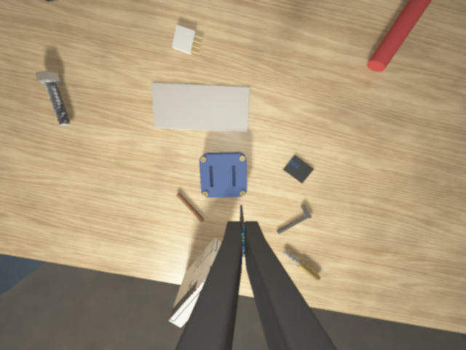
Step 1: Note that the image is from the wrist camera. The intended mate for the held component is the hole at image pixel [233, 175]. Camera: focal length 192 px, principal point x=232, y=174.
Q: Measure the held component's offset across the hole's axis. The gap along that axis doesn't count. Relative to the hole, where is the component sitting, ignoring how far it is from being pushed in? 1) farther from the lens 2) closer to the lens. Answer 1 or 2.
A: 1

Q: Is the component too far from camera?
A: Yes

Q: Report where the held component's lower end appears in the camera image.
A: x=240, y=218

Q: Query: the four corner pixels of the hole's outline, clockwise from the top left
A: x=232, y=165, x=235, y=165, x=235, y=186, x=232, y=186

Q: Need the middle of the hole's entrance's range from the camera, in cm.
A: 22.8 cm

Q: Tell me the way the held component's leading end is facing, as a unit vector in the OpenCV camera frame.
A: [0.00, -0.28, 0.96]

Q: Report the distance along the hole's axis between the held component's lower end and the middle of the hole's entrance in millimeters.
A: Unclear from nearly end-on: about 62 to 85 mm. A side view would help.

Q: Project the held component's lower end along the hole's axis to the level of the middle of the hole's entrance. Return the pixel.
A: x=238, y=189

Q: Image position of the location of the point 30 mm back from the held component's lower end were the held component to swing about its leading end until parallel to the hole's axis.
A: x=242, y=238
